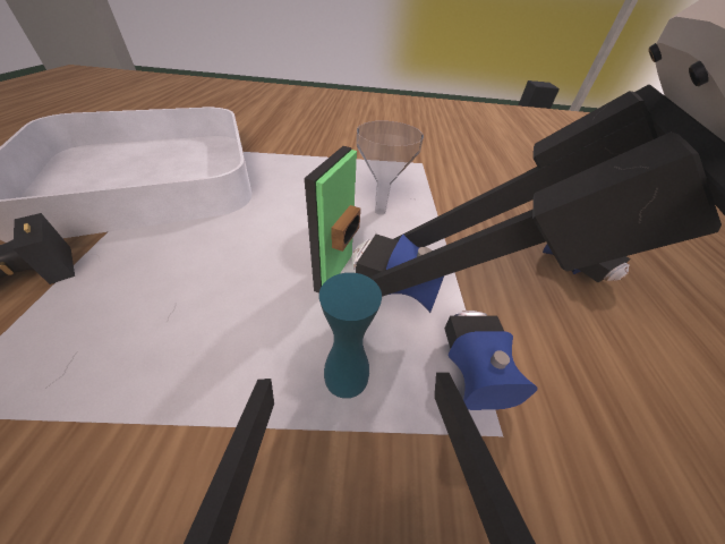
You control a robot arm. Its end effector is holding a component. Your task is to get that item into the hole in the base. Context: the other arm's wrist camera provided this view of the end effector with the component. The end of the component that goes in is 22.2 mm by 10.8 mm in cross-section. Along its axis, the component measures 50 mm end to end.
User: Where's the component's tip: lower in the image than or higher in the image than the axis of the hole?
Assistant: Lower

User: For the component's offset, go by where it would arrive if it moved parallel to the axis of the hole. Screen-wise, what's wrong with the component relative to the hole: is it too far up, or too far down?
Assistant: It's too far down on the screen.

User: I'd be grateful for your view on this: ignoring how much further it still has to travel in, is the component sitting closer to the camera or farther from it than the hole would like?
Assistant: closer

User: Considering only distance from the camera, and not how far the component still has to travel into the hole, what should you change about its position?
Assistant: Move it farther from the camera

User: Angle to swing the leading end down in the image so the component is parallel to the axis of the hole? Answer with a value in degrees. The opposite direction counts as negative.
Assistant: +1.0

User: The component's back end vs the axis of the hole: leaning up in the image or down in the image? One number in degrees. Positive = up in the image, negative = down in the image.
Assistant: -1.0

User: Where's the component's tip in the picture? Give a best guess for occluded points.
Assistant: [355, 252]

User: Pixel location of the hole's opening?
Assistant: [352, 229]

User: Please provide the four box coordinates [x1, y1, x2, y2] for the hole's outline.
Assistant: [344, 215, 359, 243]

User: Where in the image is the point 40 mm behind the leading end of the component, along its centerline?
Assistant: [423, 275]

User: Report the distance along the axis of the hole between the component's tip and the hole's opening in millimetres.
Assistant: 10.0 mm

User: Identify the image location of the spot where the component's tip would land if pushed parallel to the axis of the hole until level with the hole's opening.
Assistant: [339, 247]
